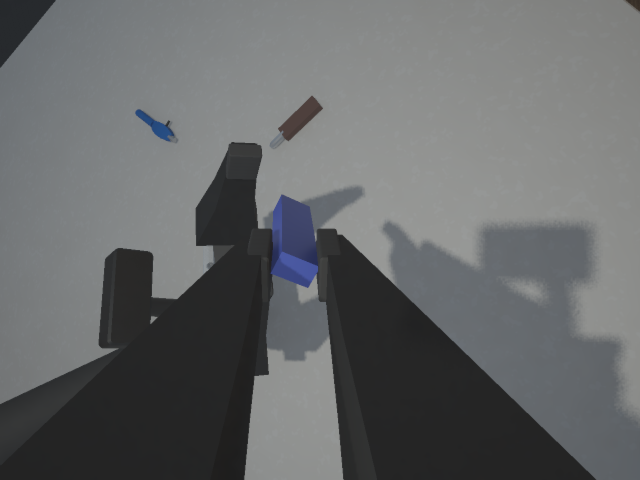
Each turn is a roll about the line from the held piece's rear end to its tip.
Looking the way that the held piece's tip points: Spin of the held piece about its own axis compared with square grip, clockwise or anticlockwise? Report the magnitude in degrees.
26° clockwise
